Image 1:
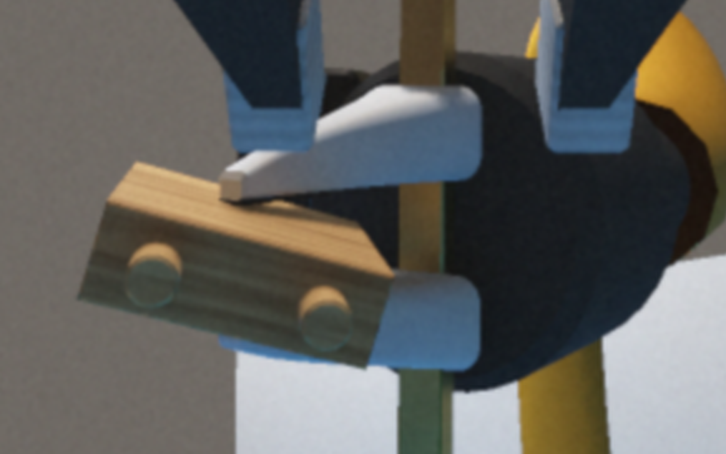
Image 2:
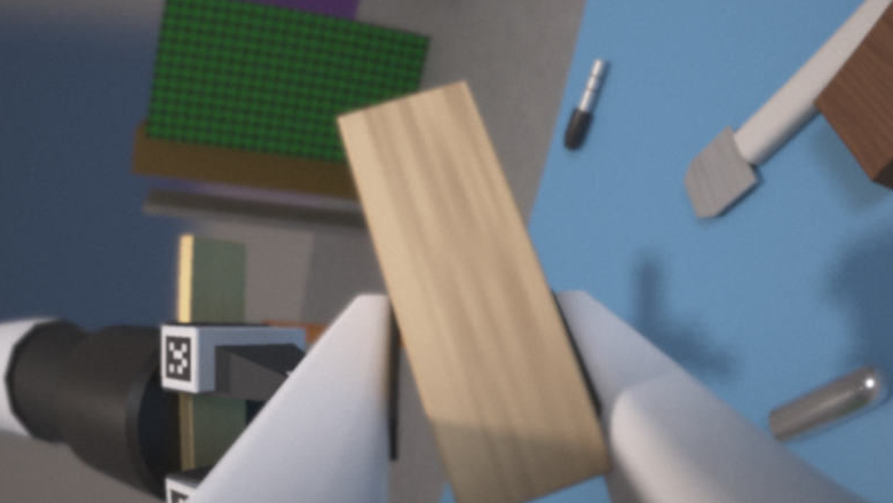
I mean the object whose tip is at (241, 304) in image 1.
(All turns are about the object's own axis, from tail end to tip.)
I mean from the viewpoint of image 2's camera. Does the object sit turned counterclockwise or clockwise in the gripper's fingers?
Counterclockwise
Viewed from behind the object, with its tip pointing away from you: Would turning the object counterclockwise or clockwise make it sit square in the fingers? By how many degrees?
Clockwise, 16.2 degrees
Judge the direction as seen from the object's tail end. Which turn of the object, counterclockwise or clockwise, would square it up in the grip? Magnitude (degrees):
Clockwise, 16.2 degrees
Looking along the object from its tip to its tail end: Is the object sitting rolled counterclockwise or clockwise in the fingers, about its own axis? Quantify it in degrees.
Clockwise, 16.2 degrees
